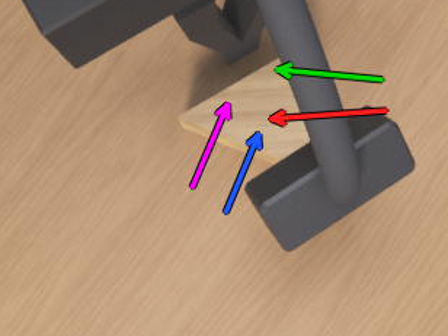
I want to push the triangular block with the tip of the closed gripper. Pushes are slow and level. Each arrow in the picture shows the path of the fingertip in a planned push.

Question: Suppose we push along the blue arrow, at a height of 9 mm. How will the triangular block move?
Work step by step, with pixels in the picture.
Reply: The push goes from (226, 211) to (258, 134).
In the picture, it goes mostly up.
The center of mass is at (265, 116).
The push's line passes through the center of mass.
Pushing up, through the center of mass, slides it with almost no turn.
Answer: It slides along with almost no turn.
